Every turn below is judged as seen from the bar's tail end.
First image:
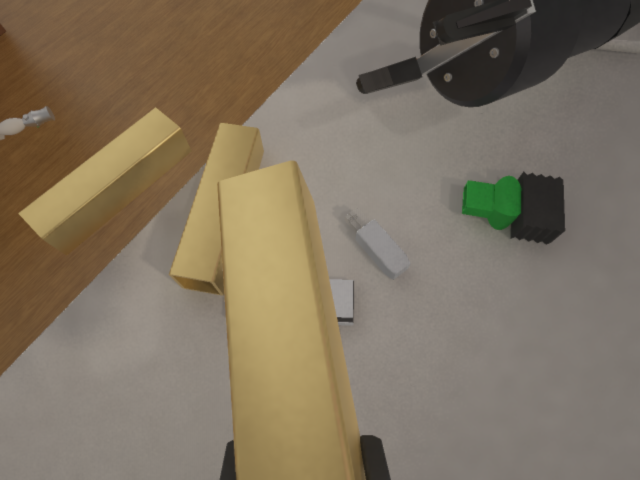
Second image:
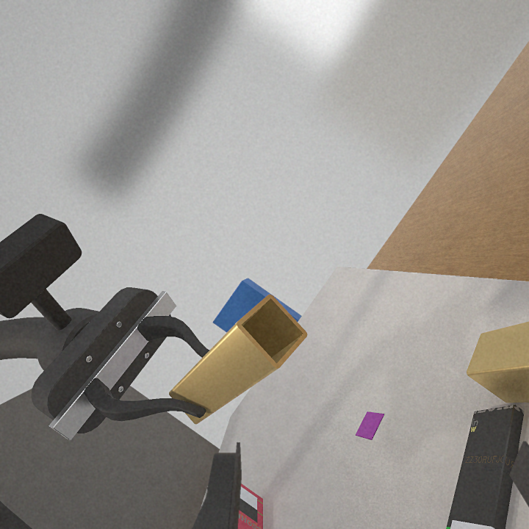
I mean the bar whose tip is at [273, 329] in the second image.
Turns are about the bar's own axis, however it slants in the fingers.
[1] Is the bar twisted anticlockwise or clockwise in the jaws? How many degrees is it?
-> anticlockwise, 15°

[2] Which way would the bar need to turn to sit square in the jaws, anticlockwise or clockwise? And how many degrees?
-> clockwise, 15°
